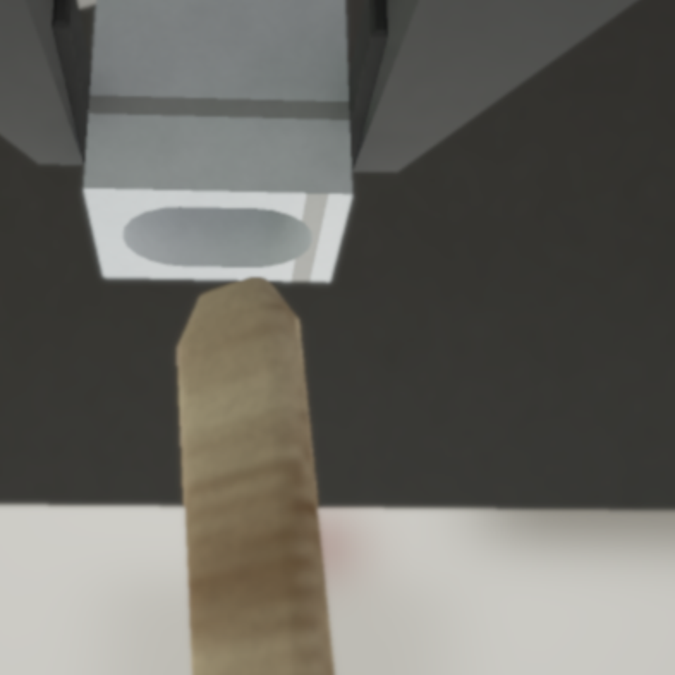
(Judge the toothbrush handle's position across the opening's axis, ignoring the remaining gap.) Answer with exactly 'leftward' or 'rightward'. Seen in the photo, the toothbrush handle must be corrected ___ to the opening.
leftward

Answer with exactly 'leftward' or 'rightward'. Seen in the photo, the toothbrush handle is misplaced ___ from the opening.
rightward

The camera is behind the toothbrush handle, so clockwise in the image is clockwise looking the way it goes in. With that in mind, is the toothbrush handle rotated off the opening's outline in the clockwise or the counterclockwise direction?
It's rotated off in the counterclockwise direction.

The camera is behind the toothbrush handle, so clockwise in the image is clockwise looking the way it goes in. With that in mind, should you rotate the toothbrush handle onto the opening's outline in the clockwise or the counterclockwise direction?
Rotate it in the clockwise direction.

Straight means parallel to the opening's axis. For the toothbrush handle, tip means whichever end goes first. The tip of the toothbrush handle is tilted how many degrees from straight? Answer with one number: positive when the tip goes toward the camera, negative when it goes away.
-6°

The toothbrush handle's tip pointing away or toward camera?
away

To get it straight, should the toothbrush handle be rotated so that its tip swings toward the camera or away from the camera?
Toward the camera

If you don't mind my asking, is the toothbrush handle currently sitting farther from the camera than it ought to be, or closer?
closer

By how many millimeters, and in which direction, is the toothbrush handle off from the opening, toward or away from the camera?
11 mm toward the camera

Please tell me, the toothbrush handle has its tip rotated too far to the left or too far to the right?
Too far to the left.

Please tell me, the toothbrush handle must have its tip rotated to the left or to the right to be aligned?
To the right.
